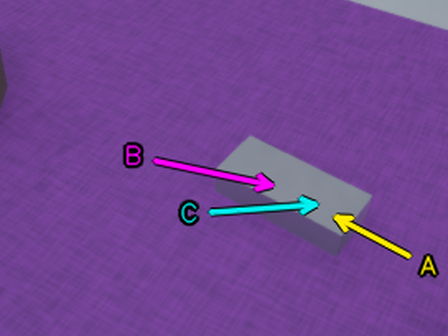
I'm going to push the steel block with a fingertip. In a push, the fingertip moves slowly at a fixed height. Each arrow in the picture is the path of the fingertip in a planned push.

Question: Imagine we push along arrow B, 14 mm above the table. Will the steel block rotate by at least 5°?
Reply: No.
